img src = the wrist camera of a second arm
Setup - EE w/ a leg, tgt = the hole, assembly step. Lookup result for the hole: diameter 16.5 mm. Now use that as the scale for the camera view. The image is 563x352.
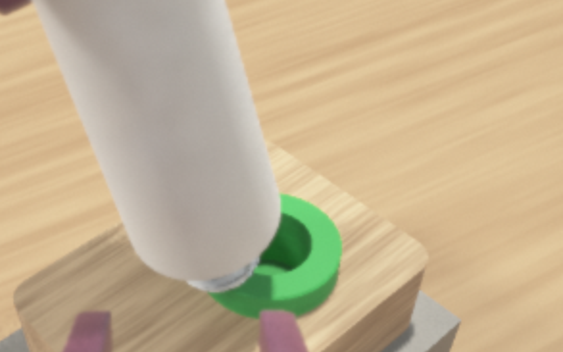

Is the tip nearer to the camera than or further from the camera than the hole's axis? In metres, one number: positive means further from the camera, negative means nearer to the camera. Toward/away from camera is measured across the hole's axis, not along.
-0.006
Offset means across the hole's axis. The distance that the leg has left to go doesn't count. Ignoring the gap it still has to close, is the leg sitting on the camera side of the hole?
Yes
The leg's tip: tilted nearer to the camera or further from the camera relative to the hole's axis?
Further
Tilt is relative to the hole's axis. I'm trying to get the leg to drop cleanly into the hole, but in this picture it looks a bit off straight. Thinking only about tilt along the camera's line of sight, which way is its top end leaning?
Toward the camera
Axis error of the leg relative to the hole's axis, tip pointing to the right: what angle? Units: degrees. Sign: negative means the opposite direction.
+9
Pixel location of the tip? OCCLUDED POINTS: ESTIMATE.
(218, 256)
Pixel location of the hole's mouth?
(269, 241)
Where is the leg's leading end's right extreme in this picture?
(257, 254)
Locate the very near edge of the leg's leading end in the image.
(217, 291)
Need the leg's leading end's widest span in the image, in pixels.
78 px
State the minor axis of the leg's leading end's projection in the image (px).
66 px
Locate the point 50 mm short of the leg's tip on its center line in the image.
(152, 65)
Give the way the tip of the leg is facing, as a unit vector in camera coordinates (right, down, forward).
[0.21, 0.53, 0.82]
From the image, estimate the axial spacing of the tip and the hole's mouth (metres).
0.002 m
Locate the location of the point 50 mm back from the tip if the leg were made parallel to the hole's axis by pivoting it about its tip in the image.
(213, 18)
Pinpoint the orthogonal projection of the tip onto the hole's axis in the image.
(269, 234)
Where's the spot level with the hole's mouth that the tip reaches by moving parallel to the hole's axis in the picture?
(218, 262)
